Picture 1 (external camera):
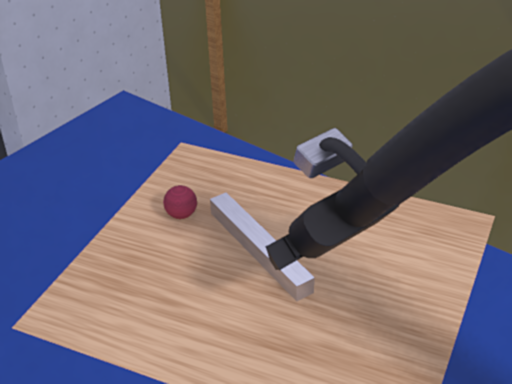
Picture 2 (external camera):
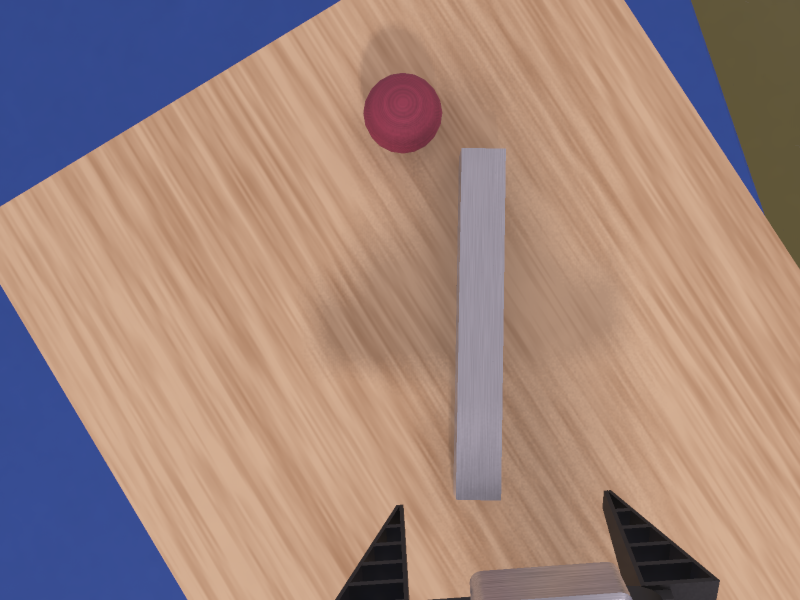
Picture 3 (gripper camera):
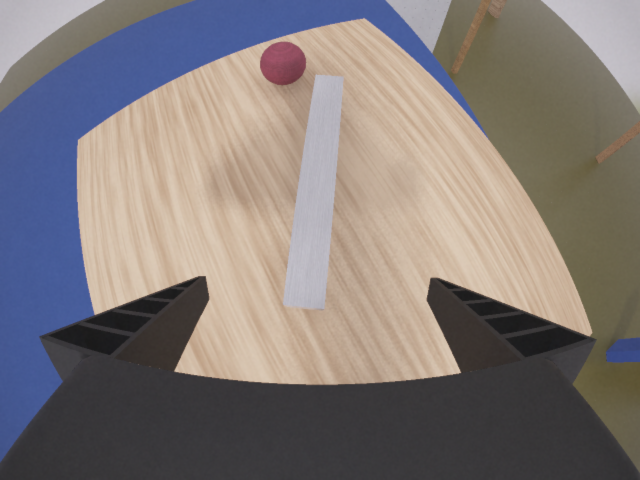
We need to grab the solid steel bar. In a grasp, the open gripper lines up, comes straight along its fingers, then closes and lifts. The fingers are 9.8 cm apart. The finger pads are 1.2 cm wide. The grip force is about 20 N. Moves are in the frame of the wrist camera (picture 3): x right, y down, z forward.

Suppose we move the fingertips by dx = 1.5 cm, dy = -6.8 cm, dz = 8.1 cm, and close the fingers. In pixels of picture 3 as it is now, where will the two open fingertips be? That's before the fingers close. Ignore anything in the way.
[272, 175] and [405, 177]

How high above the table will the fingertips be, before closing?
1.6 cm

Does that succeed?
Yes
